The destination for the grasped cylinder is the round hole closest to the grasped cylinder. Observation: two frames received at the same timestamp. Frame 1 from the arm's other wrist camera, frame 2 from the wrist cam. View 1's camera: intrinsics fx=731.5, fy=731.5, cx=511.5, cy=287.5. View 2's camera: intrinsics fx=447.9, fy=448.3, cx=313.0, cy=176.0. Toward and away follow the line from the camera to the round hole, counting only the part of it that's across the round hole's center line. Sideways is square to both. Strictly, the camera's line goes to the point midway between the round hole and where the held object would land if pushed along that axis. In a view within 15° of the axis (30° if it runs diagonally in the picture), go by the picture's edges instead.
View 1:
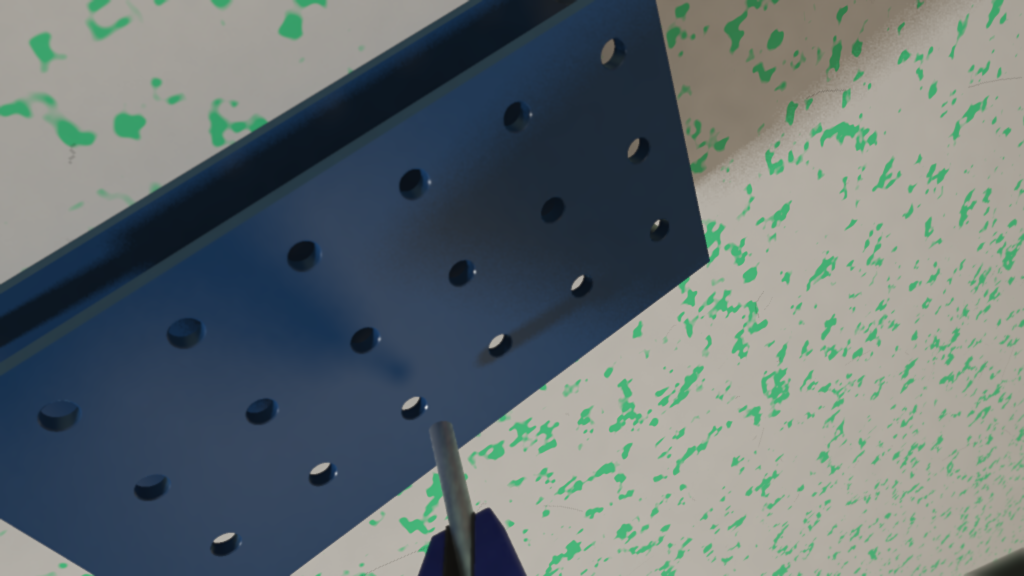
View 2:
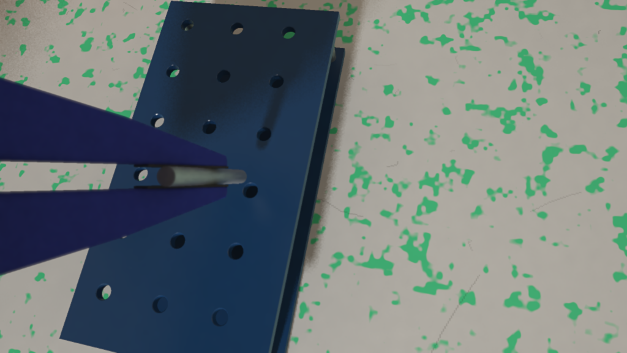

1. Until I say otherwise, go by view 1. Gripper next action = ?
Tilt the grasped cylinder's rear end 17.5 degrees to the right, pivoting on its leading end. Move the grasped cylinder 0.0020 m to the left and 0.0011 m away from the viewer. Then slide it straight in.
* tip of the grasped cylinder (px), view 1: [440, 428]
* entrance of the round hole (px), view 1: [414, 408]
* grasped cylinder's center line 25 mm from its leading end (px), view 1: [466, 542]
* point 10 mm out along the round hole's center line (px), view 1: [435, 438]
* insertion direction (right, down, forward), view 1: [-0.50, -0.46, 0.73]
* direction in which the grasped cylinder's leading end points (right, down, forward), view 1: [-0.25, -0.63, 0.73]
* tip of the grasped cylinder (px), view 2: [240, 176]
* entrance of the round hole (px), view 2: [250, 190]
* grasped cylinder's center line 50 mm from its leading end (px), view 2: [167, 176]
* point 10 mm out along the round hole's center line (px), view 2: [241, 182]
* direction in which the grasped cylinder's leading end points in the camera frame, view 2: [0.17, 0.00, 0.99]
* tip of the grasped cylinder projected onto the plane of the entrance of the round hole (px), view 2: [248, 184]
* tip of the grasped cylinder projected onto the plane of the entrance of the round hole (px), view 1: [420, 399]
